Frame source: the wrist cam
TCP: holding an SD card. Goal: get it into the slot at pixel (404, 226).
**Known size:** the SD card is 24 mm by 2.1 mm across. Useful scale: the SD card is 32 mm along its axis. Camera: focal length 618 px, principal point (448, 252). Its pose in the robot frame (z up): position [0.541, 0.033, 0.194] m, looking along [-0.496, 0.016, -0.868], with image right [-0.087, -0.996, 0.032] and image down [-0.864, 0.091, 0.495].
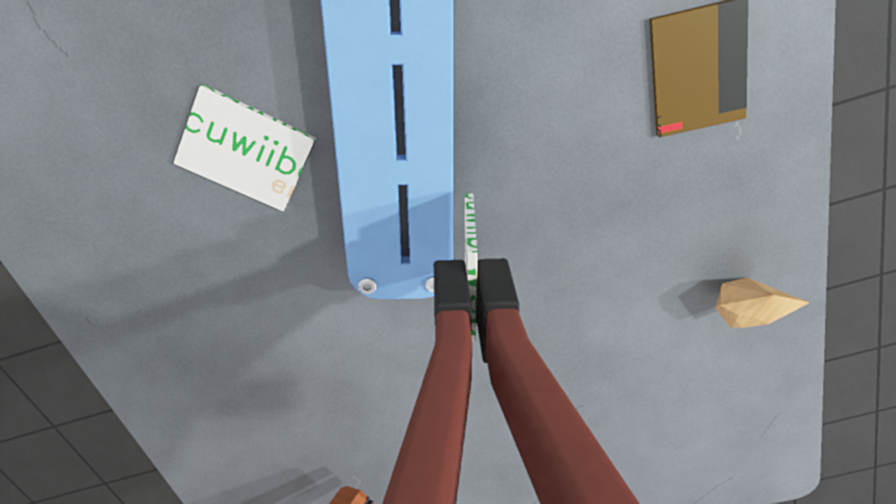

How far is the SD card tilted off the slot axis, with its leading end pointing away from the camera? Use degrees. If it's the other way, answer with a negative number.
+1

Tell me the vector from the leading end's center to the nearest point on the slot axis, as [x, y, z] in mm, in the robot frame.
[1.7, 17.5, 0.0]

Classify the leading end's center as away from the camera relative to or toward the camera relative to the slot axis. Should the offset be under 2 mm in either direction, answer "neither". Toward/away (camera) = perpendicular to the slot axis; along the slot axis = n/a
neither

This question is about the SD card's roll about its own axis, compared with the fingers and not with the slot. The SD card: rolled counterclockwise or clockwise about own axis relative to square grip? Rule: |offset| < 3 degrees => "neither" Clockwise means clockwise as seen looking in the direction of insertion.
neither

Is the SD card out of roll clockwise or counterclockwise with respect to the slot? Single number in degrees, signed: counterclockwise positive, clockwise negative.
+1

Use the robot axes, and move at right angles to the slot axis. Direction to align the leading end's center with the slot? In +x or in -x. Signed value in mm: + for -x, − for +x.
-2

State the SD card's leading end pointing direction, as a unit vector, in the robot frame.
[-0.02, -0.04, -1.00]

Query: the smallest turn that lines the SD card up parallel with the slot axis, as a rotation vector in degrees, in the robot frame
[2, -1, 0]

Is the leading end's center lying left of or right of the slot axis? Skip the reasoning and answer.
right

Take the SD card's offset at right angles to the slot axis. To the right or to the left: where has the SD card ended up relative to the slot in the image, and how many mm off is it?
To the right, 18 mm

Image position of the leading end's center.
(468, 233)

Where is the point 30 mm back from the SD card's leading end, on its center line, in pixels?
(471, 294)

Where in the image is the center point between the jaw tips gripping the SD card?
(470, 287)

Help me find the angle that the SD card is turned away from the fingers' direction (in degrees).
4 degrees

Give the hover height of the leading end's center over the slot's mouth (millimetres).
5 mm

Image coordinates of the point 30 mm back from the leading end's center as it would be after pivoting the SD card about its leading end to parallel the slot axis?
(476, 295)

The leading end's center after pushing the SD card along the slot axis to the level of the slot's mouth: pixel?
(467, 225)
